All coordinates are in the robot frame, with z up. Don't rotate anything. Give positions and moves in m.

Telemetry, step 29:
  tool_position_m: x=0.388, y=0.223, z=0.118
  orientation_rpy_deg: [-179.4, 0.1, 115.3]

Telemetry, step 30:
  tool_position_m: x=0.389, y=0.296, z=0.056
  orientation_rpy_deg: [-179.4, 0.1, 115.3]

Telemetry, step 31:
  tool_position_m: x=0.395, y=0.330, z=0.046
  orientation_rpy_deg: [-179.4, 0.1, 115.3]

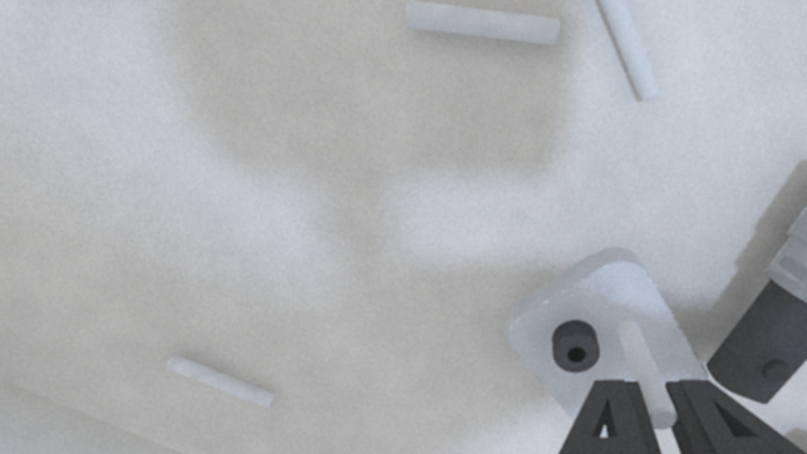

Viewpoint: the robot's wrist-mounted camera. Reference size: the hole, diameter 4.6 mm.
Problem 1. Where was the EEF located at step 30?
x=0.389, y=0.296, z=0.056
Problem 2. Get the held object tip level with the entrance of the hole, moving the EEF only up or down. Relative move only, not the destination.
x=0.000, y=0.000, z=-0.008
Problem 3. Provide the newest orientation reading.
[-179.4, 0.1, 115.3]
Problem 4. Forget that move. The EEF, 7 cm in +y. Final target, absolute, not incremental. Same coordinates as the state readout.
x=0.395, y=0.400, z=0.046
